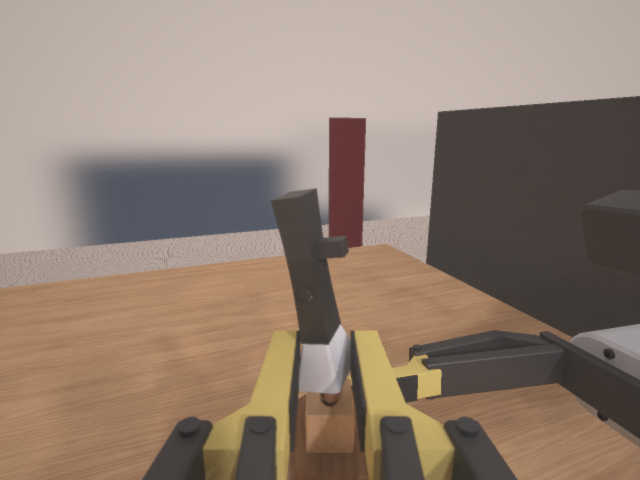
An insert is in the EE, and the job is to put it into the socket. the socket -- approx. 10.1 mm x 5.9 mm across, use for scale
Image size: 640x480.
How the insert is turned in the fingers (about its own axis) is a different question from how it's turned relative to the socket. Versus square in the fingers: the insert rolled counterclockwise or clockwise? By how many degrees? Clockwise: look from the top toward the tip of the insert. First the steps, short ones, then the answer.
Across its tip, its midline runs from (326, 393) to (341, 394)
Square in the fingers, that would run from (326, 394) to (341, 392)
So it's rolled about 20° clockwise
So: Clockwise, 20°

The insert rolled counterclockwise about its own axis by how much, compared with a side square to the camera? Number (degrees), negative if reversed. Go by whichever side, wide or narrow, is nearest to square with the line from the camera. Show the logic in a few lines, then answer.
Across its tip, its midline runs from (326, 393) to (341, 394)
Square to the camera, that would run from (326, 395) to (341, 392)
So it's rolled about 25° clockwise
So: -25

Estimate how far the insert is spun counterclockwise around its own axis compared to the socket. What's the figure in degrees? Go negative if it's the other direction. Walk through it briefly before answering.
Across its tip, its midline runs from (326, 393) to (341, 394)
Matched to the socket, that would run from (326, 394) to (341, 392)
So it's rolled about 20° clockwise
So: -20

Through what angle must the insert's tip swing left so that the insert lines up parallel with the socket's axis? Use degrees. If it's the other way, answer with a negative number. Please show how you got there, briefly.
Tip at (333, 393)
50 mm back along its center line: (305, 251)
If it were straight, that would be at (335, 249)
The difference has a component of 29.6 px left
At about 3.36 px/mm, that's 29.6 / 3.36 = 8.8 mm
Its top leans asin(8.8 / 50) = 10° that way, so its tip points right
So: +10

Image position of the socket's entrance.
(329, 395)

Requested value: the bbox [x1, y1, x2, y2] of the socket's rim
[320, 385, 338, 405]

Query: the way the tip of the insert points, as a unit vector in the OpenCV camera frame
[0.18, 0.95, 0.25]

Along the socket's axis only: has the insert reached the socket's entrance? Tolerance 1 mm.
Yes

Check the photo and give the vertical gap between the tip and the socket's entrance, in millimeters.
0.6 mm

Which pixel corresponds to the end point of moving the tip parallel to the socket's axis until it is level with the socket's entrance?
(333, 395)

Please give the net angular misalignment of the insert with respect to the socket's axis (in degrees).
10°
